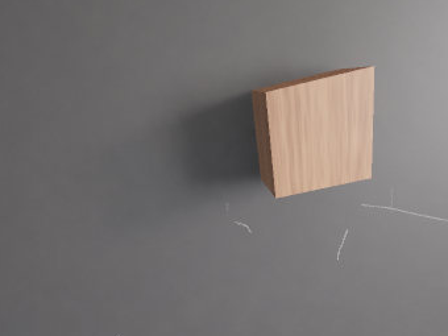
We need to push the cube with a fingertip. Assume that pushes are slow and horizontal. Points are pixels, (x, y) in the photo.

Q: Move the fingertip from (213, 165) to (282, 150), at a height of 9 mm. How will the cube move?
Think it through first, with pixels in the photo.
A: In the photo, it goes mostly right.
The center of mass is at (308, 132). Projected to the push's height, it's at (301, 129).
The push's line passes below the center of mass.
Pushing right, below the center of mass, turns it counterclockwise.
Answer: It slides, and turns counterclockwise by about 20° (seen from above).
